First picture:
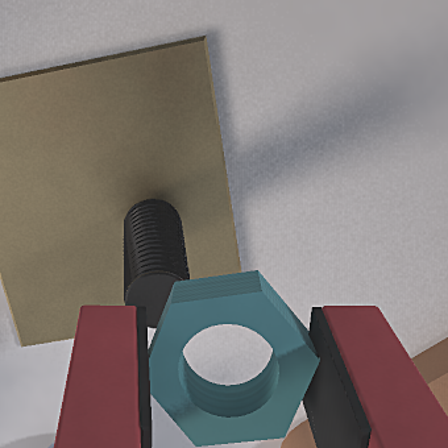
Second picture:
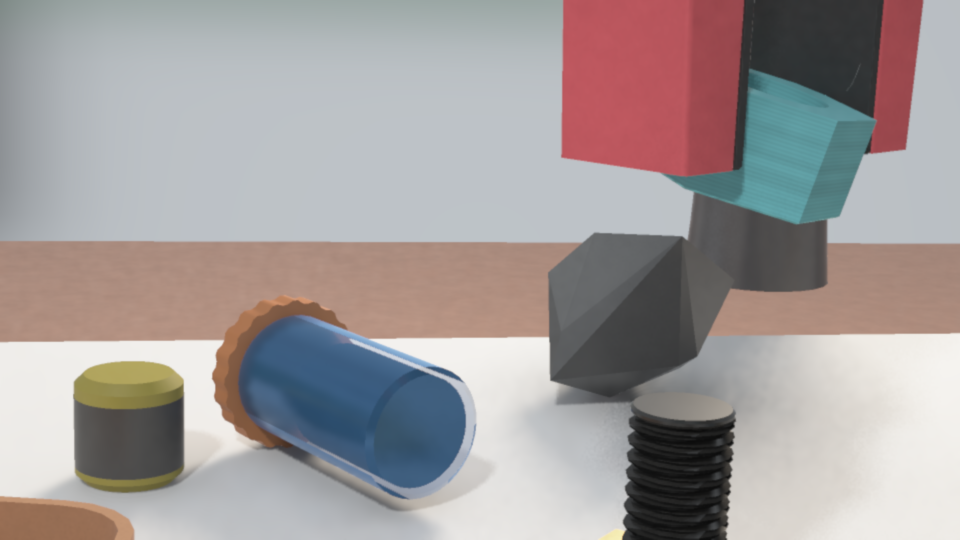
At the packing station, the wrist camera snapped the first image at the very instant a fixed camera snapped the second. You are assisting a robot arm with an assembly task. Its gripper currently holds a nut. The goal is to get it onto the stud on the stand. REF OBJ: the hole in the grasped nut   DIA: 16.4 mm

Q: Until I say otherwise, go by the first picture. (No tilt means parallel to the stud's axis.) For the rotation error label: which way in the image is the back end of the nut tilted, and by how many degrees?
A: Left, 4°

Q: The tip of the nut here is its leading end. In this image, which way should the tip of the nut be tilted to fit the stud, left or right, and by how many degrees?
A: Left, 4 degrees

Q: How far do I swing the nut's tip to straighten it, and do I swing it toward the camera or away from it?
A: 15°, toward the camera

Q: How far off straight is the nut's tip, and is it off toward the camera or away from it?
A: 15°, away from the camera

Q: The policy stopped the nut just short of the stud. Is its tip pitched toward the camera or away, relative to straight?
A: Its tip is pitched away from the camera.

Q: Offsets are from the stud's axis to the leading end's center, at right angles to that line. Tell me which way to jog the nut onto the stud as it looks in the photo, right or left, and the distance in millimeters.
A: Left, 13 millimeters

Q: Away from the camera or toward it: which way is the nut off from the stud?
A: toward

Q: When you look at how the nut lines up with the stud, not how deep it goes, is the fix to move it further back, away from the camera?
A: Yes
